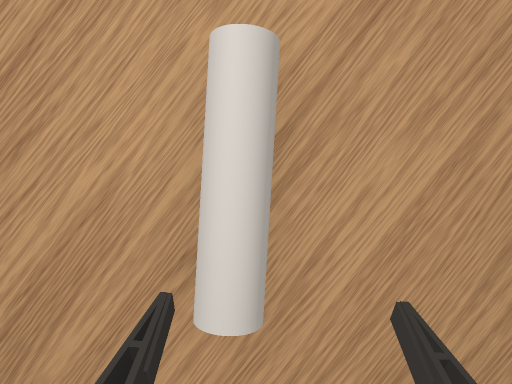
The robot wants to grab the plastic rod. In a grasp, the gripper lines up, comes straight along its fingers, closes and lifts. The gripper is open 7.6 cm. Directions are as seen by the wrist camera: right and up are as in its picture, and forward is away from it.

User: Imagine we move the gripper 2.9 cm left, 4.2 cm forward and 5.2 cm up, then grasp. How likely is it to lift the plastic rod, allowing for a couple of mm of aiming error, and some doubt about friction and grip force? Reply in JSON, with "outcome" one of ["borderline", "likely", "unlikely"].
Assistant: {"outcome": "borderline"}

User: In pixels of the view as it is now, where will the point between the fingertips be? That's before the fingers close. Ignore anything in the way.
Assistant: [215, 166]

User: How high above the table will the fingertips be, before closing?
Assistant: 2.6 cm
